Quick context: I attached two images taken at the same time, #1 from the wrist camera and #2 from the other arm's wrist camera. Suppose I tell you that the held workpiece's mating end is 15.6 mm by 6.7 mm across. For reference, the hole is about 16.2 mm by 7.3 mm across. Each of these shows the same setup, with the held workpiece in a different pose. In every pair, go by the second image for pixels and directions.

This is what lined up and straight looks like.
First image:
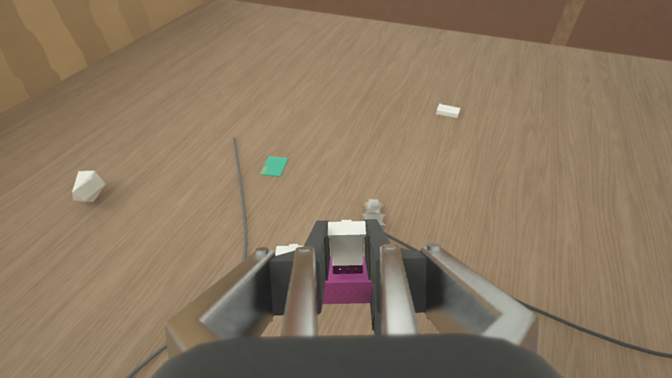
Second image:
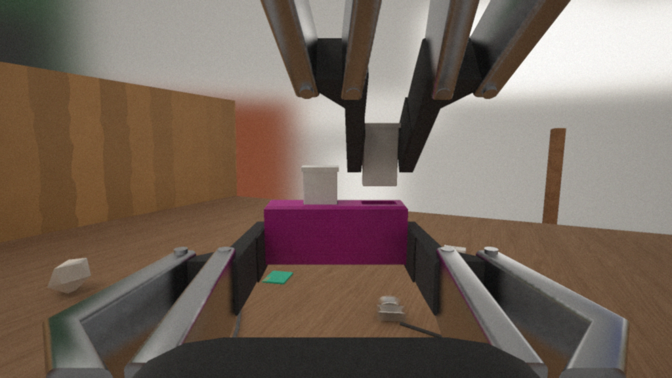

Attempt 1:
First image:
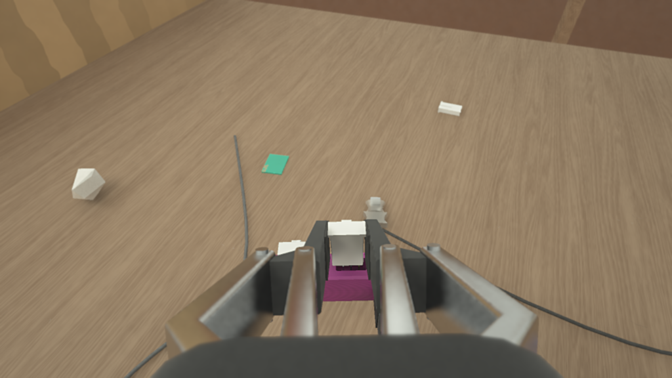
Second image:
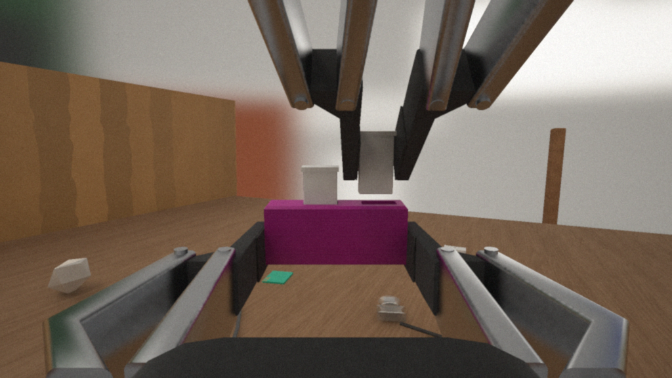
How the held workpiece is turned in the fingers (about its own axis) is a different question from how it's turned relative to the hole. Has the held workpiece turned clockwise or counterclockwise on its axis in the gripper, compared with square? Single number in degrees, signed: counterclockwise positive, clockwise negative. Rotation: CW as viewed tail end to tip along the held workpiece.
0
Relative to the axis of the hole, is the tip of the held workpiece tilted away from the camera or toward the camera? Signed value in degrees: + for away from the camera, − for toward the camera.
0
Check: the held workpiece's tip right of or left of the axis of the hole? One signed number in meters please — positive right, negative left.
-0.002
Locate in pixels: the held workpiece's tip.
[375, 192]
